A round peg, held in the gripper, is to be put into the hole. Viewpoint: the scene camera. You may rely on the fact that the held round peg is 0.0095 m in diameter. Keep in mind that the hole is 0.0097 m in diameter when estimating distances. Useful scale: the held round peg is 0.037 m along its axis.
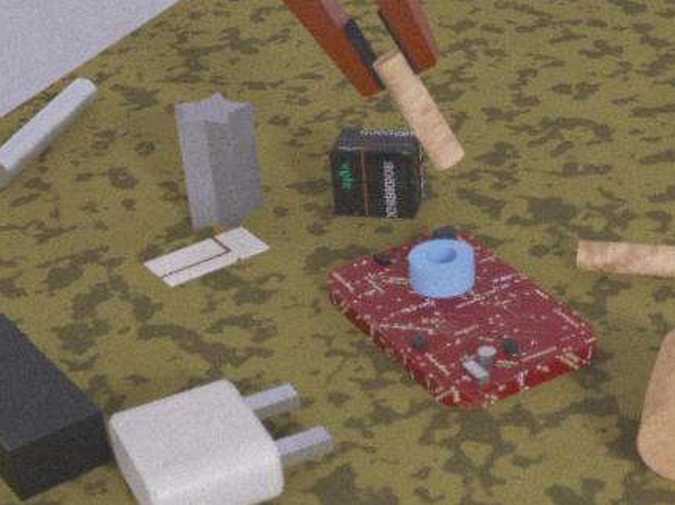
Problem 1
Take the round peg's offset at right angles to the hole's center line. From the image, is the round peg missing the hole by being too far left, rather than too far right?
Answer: No
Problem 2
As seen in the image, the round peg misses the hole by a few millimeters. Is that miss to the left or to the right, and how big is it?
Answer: To the right, 4.0 mm
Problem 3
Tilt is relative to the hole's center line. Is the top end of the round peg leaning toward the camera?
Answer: No
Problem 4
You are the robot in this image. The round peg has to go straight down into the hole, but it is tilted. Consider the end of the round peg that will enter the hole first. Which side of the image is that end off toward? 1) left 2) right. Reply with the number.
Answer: 2
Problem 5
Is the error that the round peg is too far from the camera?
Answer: Yes
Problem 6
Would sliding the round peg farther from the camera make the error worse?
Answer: Yes
